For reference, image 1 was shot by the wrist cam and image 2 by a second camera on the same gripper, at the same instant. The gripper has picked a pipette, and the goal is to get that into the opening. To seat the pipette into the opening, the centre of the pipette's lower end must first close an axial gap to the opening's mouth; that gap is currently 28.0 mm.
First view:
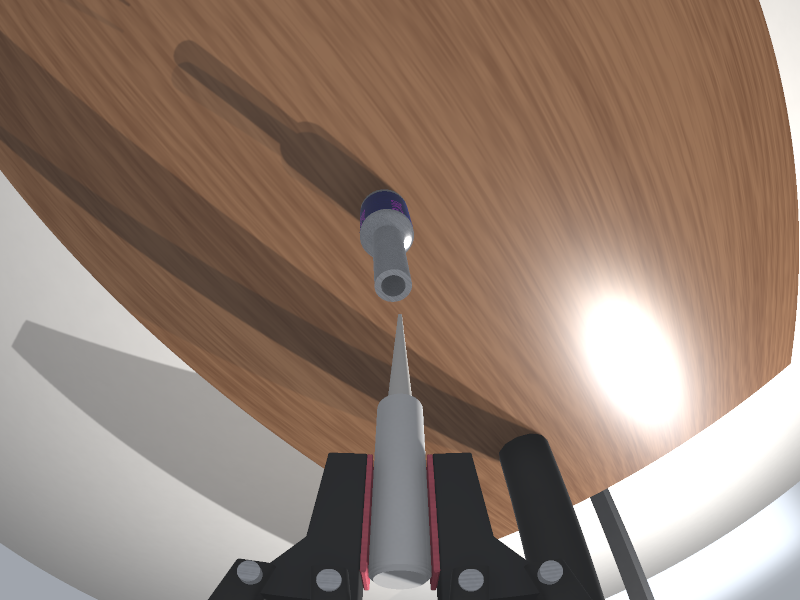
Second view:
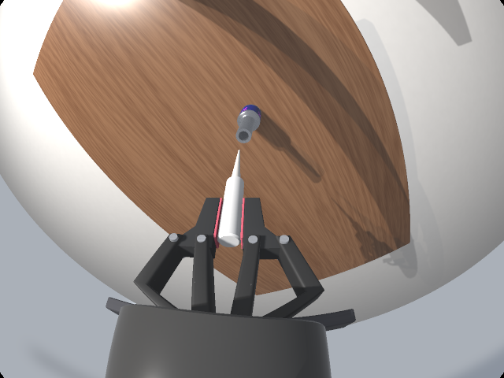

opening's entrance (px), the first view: (393, 285)
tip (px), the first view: (400, 315)
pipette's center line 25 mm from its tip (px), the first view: (400, 356)
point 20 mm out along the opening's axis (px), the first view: (396, 311)
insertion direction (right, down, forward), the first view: [-0.08, -0.53, 0.84]
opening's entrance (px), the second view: (243, 136)
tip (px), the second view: (239, 150)
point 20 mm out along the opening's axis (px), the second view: (241, 143)
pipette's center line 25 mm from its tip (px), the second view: (237, 164)
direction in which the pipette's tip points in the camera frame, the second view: [0.00, -0.63, 0.78]
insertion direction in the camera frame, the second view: [0.08, -0.59, 0.80]
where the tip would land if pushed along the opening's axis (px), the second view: (242, 139)
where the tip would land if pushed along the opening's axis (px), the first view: (394, 278)

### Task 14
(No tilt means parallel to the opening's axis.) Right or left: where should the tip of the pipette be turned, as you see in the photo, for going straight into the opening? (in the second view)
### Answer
right

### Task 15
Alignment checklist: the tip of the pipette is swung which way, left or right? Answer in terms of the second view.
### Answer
left

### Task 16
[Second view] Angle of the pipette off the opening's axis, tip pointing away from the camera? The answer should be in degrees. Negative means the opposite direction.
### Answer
-1

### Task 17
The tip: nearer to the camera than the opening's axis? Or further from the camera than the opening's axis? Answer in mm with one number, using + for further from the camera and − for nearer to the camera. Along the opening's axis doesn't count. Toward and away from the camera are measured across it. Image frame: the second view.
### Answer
4

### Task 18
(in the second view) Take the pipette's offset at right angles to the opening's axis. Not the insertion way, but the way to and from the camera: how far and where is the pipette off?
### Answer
4 mm too far from the camera

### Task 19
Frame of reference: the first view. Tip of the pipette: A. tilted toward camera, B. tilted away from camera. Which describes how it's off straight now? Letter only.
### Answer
B

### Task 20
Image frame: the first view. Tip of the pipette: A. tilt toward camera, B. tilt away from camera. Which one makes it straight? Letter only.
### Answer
A
